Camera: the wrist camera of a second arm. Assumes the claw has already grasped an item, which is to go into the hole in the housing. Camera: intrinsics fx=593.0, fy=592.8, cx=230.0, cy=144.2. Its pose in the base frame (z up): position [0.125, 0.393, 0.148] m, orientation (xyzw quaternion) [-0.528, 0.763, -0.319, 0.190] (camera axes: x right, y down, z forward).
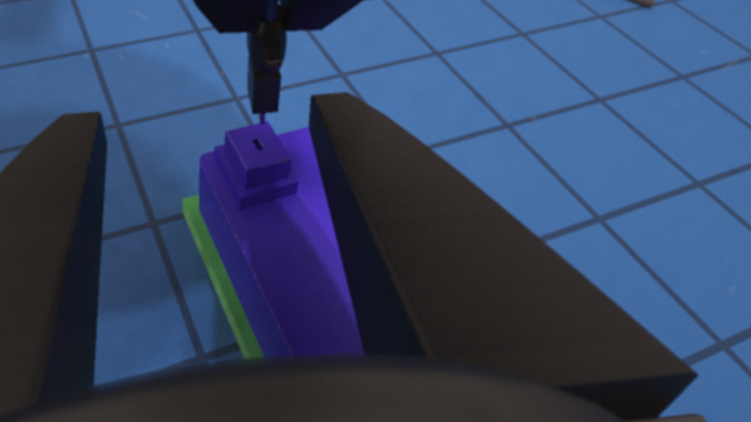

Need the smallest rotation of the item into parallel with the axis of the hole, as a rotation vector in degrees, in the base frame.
[2, 0, 0]

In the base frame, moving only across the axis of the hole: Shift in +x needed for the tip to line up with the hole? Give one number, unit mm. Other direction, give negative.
0

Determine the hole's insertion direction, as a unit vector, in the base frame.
[0.00, 0.00, -1.00]

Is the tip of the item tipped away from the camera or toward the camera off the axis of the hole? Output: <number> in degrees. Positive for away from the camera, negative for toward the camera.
1

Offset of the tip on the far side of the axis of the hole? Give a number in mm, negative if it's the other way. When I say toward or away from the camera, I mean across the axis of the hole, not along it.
0

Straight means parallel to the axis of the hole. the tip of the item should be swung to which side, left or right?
left

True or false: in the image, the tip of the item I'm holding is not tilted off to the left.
True

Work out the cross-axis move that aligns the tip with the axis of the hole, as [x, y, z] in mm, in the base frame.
[0.0, 0.1, 0.0]

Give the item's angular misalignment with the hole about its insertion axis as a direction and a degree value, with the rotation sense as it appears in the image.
clockwise 15 deg

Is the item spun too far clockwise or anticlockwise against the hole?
clockwise
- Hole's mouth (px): [257, 144]
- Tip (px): [261, 118]
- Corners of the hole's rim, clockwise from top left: [252, 139], [257, 137], [264, 148], [258, 150]
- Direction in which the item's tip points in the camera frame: [-0.01, 0.68, 0.73]
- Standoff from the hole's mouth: 9 mm
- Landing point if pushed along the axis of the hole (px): [258, 143]
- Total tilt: 2°
